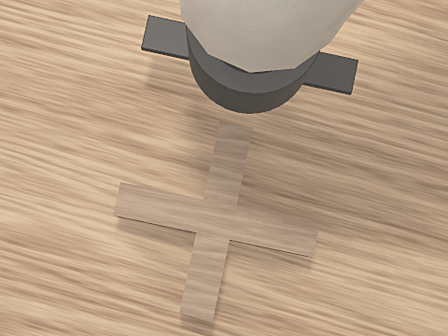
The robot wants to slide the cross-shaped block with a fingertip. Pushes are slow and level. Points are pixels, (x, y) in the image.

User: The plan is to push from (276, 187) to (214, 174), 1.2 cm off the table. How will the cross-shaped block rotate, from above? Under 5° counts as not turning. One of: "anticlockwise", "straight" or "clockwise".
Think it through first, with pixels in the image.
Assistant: In the image, it goes mostly left.
The center of mass is at (216, 220).
The push's line passes above the center of mass.
Pushing left, above the center of mass, turns it counterclockwise.
Answer: anticlockwise
